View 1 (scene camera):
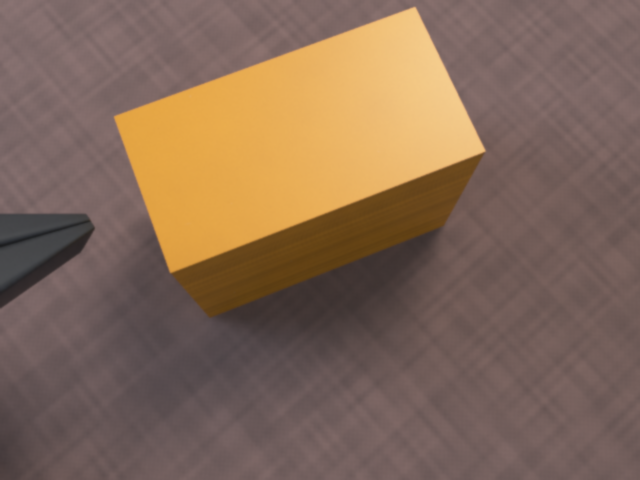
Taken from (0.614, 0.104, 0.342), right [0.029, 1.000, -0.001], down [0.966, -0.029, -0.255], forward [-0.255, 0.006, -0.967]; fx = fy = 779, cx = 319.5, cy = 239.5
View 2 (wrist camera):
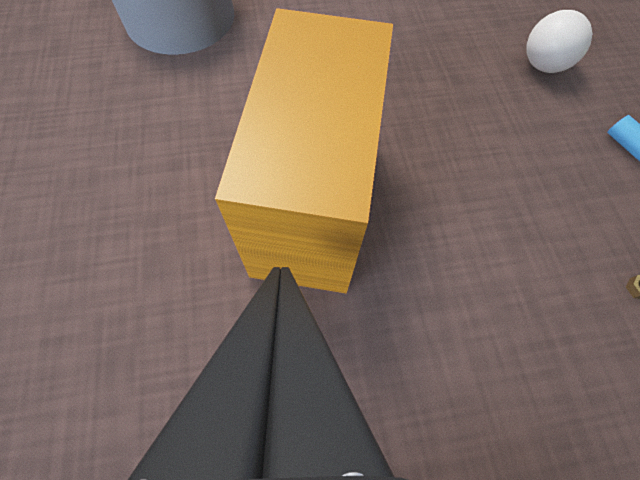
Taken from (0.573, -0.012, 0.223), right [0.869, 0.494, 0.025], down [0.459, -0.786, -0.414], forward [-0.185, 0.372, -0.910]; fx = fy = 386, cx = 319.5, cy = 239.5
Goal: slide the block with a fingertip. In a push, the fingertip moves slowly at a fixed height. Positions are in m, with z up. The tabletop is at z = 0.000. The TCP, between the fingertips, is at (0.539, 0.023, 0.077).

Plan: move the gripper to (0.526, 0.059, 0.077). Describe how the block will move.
It slides along with almost no turn.
